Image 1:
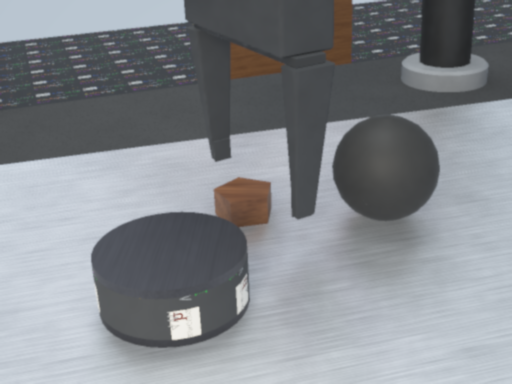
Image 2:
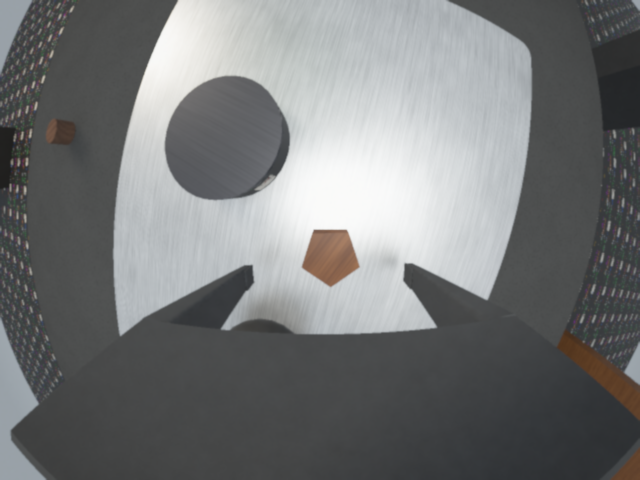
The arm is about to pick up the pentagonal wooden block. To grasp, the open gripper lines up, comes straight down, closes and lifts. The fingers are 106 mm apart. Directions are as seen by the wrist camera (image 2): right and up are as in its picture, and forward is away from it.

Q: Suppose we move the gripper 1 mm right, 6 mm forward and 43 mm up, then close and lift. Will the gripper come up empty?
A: Yes.
